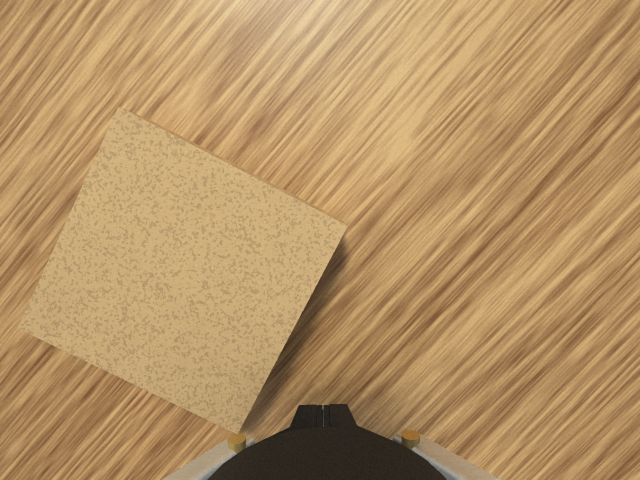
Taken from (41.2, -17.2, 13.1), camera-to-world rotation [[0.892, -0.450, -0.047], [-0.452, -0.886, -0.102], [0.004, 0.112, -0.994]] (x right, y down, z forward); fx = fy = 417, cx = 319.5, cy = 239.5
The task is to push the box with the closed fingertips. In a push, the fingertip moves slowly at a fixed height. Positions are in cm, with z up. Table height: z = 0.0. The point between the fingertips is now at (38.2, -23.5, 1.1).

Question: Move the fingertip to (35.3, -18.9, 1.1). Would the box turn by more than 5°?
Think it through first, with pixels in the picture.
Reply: The push goes from (323, 422) to (167, 332).
In the picture, it goes mostly left.
The center of mass is at (193, 270).
The push's line passes below the center of mass.
Pushing left, below the center of mass, turns it clockwise.
Answer: Yes
